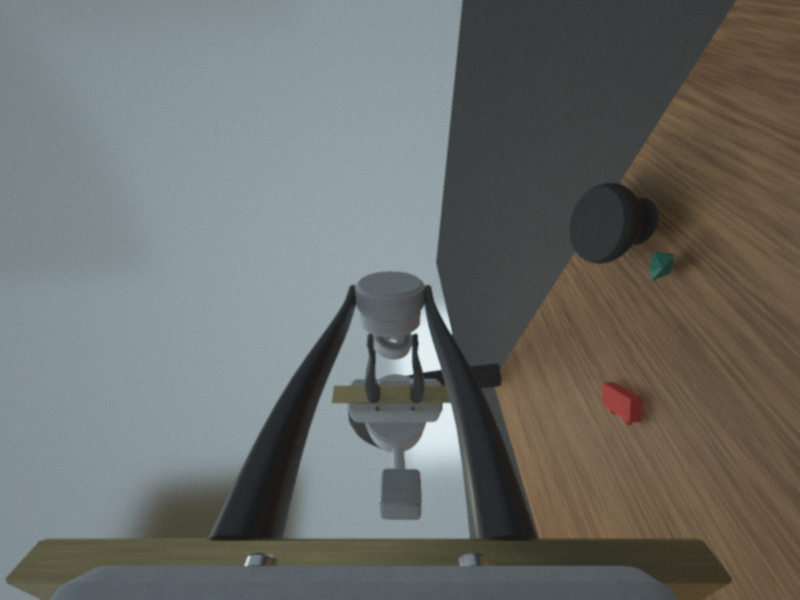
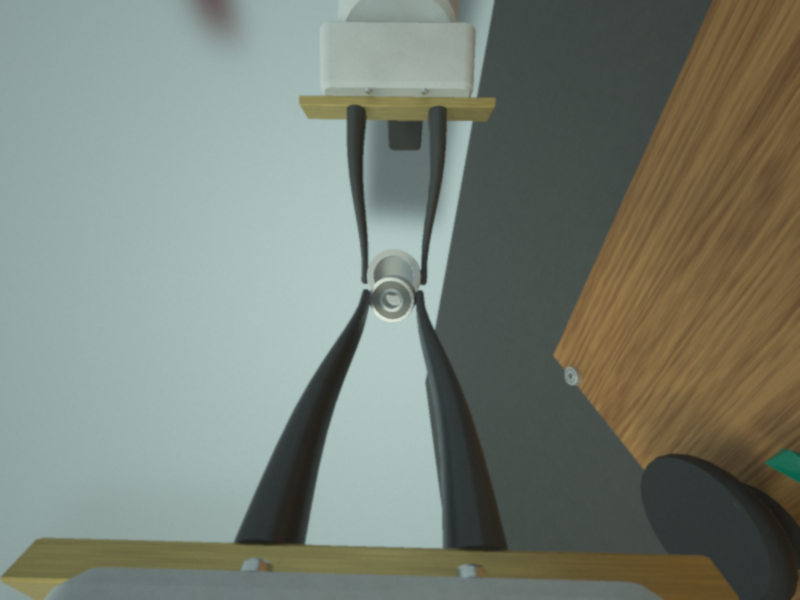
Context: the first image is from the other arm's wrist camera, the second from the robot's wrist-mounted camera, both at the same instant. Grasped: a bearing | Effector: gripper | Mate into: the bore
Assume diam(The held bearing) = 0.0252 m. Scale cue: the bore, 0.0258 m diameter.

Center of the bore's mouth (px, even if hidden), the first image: (390, 320)
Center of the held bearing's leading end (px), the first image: (393, 336)
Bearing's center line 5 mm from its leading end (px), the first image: (392, 341)
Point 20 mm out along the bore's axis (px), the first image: (391, 349)
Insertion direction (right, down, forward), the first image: [0.00, -0.90, -0.43]
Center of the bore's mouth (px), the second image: (393, 275)
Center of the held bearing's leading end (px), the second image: (394, 296)
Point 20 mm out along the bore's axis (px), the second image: (392, 272)
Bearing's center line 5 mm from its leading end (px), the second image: (392, 298)
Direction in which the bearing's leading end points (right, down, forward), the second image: [0.20, -0.23, 0.95]
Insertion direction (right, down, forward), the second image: [0.01, -0.01, 1.00]
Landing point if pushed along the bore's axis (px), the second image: (395, 296)
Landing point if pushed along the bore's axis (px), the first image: (393, 309)
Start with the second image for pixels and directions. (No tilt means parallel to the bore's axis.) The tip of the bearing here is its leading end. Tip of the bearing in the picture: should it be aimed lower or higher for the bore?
lower
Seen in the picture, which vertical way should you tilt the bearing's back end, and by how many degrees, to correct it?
Up, 13°
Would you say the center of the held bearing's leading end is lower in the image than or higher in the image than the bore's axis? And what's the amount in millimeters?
13.6 mm lower
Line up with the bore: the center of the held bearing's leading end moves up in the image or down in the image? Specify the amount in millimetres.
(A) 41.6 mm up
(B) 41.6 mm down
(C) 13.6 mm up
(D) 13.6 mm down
C
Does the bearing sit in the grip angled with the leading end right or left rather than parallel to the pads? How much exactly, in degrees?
11° right
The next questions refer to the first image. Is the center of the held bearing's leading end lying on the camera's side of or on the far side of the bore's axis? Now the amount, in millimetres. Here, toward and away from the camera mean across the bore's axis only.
13.5 mm to the far side
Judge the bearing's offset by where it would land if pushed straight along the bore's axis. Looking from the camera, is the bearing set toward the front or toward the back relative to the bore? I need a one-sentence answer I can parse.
It is set toward the back.
